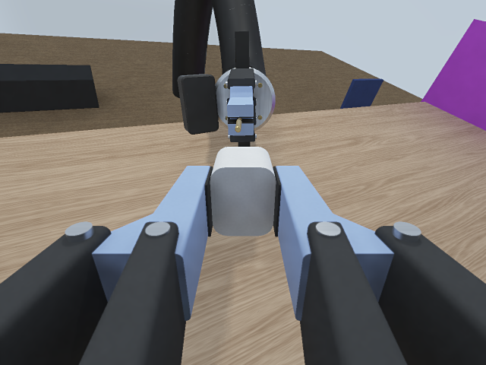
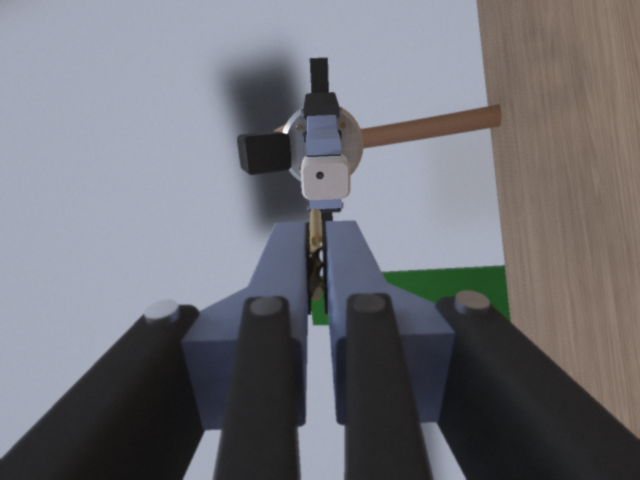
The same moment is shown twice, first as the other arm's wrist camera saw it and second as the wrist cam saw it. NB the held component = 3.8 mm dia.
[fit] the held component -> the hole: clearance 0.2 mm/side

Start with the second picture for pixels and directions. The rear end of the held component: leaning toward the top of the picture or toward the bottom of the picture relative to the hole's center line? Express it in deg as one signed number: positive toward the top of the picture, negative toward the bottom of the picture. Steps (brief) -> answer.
Leading end at [315, 213]
50 mm back along its center line: [317, 291]
If it were straight, that would be at [313, 288]
The difference has a component of 3.0 px toward the bottom of the picture
At about 3.96 px/mm, that's 3.0 / 3.96 = 0.8 mm
Its rear end leans asin(0.8 / 50) = 1° that way, so its leading end points toward the top of the picture
=> -1

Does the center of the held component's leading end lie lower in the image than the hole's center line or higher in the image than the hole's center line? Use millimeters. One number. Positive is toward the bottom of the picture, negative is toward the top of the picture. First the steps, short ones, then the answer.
Leading end at [315, 213], hole at [319, 175]
Gap along the axis ≈ 59.2 mm
Pushed straight in, it lands at [316, 175]
Its miss has a component of 0.1 px toward the bottom of the picture
Scale that way ≈ 1.92 px/mm
Offset = 0.1 / 1.92 = 0.1 mm
=> 0.1
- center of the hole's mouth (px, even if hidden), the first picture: [235, 169]
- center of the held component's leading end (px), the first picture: [238, 129]
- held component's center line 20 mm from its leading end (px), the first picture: [238, 123]
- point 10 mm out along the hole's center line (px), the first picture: [236, 160]
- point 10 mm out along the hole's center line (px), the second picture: [320, 180]
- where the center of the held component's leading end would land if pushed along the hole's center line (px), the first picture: [235, 165]

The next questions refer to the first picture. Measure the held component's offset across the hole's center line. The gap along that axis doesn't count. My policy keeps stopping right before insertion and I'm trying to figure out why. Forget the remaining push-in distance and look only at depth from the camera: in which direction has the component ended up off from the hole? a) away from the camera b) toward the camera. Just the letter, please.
b

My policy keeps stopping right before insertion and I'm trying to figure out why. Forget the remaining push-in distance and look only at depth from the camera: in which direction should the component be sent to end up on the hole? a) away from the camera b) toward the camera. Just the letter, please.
a
